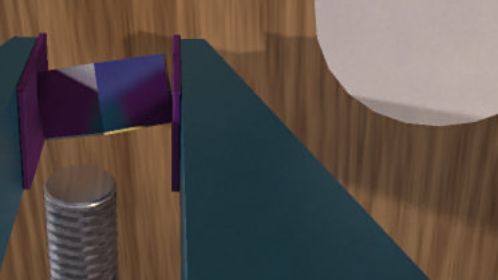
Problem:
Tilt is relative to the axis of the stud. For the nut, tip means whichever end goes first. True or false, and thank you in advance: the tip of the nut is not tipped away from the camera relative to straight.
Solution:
True

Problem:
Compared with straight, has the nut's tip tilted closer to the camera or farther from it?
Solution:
Closer to the camera.

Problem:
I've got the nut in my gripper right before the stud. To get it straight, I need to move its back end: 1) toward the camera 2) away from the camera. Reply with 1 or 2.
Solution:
1

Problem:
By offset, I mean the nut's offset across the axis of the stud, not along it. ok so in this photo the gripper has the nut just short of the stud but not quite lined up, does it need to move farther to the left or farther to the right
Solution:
farther to the left

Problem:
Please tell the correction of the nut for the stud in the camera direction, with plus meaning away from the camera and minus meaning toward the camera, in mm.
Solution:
+0.8 mm

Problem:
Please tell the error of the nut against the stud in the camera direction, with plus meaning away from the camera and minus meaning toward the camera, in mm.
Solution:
-0.8 mm

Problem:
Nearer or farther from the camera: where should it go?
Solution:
farther

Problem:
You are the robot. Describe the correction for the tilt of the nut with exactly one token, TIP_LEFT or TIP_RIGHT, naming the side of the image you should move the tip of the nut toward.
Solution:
TIP_LEFT
